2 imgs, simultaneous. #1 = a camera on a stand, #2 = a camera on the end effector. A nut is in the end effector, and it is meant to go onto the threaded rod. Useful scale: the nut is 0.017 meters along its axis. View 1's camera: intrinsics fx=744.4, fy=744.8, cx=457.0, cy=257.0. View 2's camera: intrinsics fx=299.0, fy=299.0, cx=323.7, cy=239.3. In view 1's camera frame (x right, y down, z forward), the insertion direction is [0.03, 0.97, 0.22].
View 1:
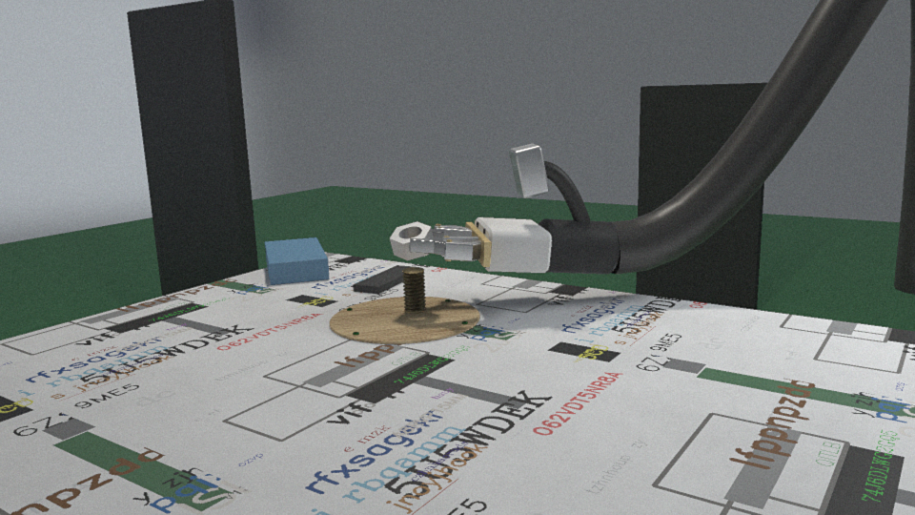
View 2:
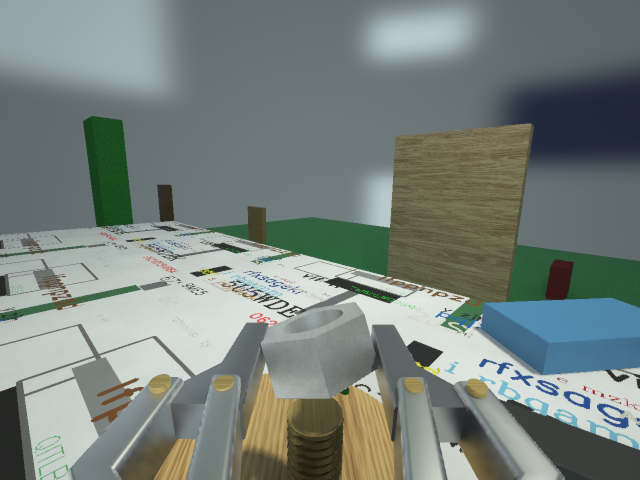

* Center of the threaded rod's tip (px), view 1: (413, 269)
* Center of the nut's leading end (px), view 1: (414, 249)
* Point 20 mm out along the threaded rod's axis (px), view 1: (412, 247)
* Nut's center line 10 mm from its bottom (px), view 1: (412, 239)
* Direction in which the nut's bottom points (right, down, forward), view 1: [0.18, 0.84, 0.51]
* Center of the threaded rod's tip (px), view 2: (315, 411)
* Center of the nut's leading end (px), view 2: (326, 370)
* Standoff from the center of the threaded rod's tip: 17 mm
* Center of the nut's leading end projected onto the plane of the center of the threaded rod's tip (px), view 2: (325, 415)
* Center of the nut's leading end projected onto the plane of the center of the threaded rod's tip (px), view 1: (415, 268)
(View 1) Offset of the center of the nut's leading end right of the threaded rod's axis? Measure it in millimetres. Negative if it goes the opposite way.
+2
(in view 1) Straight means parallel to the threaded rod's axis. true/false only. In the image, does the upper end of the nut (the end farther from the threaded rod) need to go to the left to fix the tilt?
false
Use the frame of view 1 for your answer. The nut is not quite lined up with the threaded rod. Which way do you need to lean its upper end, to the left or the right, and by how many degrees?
To the right, 9.7°
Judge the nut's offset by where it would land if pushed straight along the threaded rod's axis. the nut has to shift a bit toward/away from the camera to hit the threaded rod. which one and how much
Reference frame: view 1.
toward, 4 mm
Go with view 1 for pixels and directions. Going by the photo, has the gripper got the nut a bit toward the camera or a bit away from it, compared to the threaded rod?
A bit away from the camera, 4 mm.
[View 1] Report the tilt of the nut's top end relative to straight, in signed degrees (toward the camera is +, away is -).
+17.8°
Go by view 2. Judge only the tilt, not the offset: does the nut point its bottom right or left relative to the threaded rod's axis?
Right
